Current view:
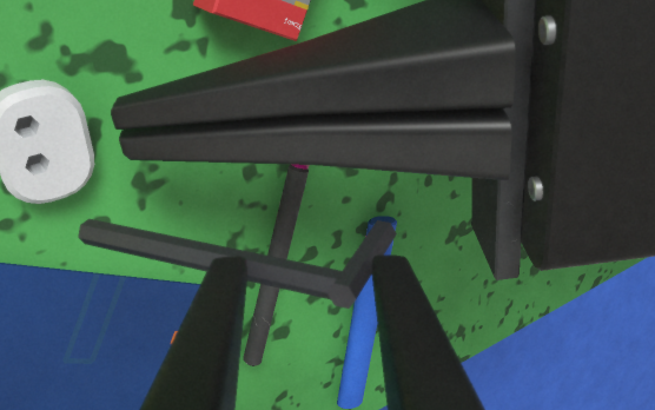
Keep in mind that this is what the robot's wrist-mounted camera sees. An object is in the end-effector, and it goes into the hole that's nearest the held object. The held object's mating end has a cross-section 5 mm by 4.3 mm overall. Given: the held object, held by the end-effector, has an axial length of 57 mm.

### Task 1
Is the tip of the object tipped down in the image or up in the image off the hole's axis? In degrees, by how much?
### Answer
down, 3 deg

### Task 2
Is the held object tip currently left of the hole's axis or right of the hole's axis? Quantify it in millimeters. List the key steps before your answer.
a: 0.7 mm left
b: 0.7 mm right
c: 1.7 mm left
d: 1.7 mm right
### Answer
Tip at [85, 231], hole at [37, 164]
Gap along the axis ≈ 35.8 mm
Pushed straight in, it lands at [40, 164]
Its miss has a component of 3.3 px right
Scale that way ≈ 4.52 px/mm
Offset = 3.3 / 4.52 = 0.7 mm
Answer: b

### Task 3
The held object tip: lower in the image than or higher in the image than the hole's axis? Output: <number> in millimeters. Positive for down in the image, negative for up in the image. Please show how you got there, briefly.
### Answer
Tip at [85, 231], hole at [37, 164]
Gap along the axis ≈ 35.8 mm
Pushed straight in, it lands at [40, 164]
Its miss has a component of 1.0 px down in the image
Scale that way ≈ 3.96 px/mm
Offset = 1.0 / 3.96 = 0.3 mm
Answer: +0.3

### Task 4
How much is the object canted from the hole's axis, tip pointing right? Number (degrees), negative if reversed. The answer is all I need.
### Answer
-33

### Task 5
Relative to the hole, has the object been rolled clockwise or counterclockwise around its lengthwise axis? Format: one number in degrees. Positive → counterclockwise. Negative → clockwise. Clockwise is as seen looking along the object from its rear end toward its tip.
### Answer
-2

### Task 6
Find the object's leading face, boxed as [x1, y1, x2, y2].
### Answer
[77, 219, 93, 243]

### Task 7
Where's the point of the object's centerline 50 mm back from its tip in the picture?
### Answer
[323, 282]

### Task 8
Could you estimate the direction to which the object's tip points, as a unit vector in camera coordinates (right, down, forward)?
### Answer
[-0.91, -0.14, 0.39]

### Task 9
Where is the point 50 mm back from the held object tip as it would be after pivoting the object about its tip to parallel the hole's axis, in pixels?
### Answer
[191, 388]
